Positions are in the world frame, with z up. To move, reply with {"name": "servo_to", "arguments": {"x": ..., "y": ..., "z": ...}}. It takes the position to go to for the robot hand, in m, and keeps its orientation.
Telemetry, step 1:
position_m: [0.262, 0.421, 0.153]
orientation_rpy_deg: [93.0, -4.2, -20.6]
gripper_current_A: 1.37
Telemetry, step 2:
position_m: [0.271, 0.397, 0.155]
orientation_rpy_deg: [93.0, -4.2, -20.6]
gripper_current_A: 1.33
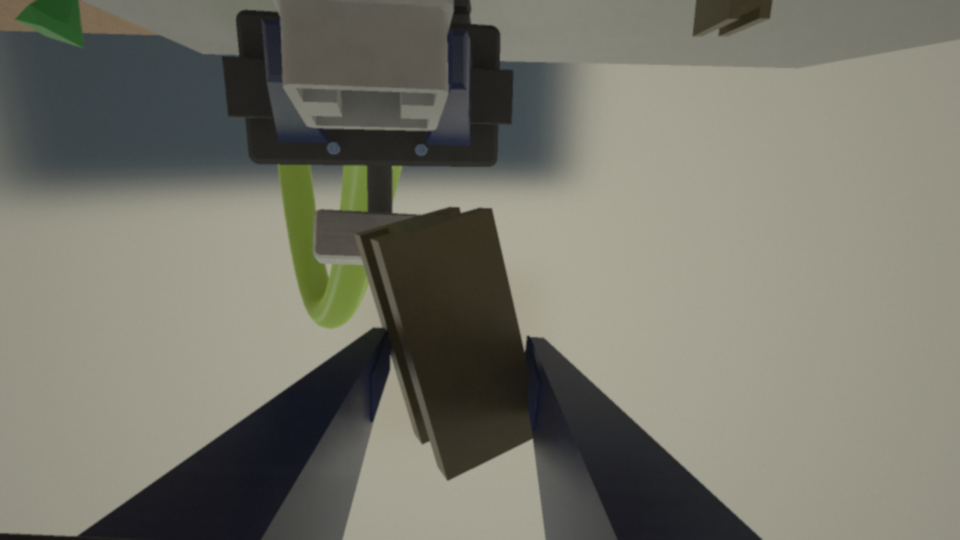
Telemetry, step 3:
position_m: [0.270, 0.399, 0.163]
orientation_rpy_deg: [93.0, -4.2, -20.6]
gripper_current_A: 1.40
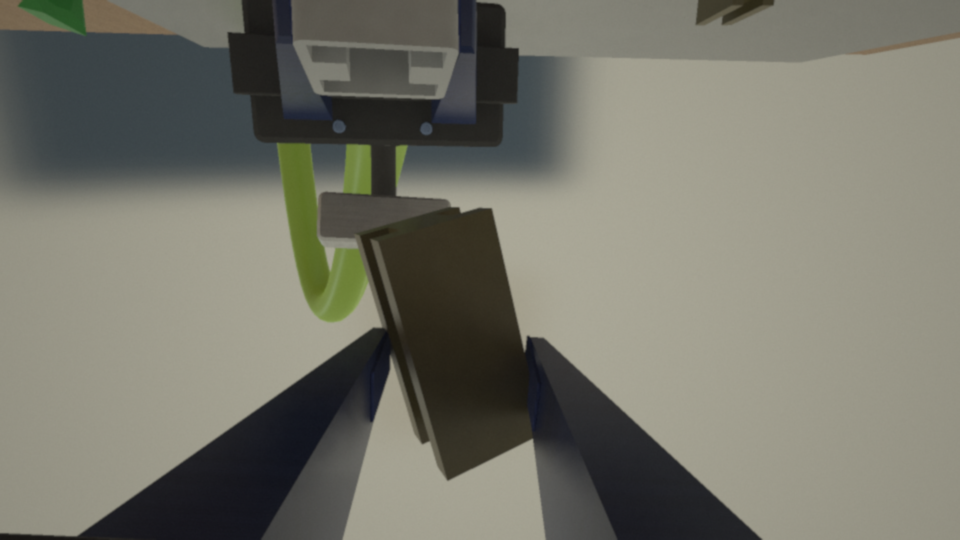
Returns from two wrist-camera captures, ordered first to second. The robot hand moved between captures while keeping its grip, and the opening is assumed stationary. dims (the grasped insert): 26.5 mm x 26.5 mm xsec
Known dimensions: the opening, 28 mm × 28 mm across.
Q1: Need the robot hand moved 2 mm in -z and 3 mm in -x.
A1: {"name": "servo_to", "arguments": {"x": 0.267, "y": 0.399, "z": 0.161}}

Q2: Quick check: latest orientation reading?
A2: [93.0, -4.2, -20.6]
